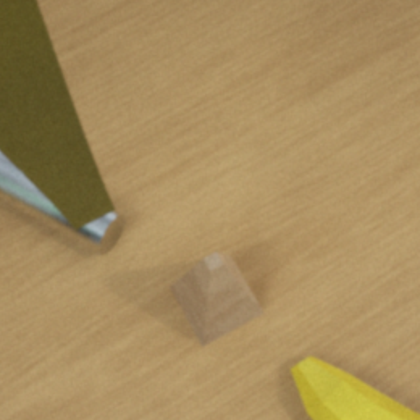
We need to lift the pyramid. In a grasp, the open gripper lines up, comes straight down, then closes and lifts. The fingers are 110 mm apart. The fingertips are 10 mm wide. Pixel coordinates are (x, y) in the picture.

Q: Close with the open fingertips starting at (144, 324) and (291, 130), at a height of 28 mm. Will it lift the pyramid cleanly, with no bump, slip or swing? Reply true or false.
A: false
